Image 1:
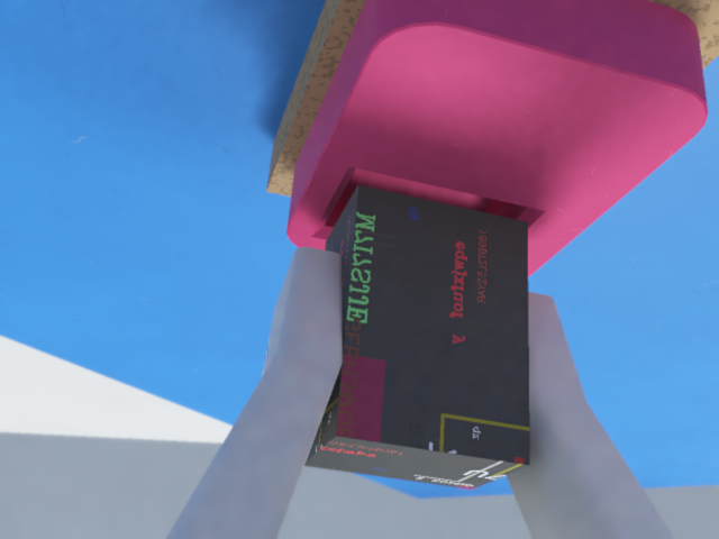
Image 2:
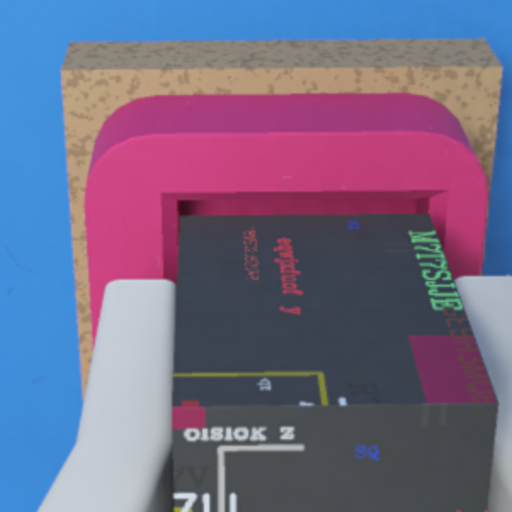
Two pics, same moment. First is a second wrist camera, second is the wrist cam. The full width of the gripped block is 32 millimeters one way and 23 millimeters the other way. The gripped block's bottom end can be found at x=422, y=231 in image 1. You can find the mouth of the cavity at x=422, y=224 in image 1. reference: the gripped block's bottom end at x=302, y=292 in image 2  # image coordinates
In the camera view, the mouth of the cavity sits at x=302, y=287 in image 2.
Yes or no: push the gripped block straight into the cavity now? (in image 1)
Yes. It's lined up and straight, so guide it straight in.
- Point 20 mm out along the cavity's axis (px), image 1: x=417, y=322
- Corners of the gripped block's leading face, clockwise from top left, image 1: x=358, y=184, x=527, y=221, x=476, y=271, x=325, y=240
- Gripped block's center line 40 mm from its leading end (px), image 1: x=411, y=441
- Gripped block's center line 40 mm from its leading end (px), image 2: x=328, y=475
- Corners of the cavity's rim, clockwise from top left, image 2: x=176, y=206, x=432, y=204, x=420, y=362, x=180, y=364
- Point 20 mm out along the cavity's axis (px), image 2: x=313, y=366
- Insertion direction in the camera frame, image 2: [-0.02, -0.46, 0.89]
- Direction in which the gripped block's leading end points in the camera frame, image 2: [-0.02, -0.46, 0.89]
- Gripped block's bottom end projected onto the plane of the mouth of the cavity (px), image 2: x=302, y=287
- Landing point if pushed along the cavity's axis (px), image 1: x=423, y=224
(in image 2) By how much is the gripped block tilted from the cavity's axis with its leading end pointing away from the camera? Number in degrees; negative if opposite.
0
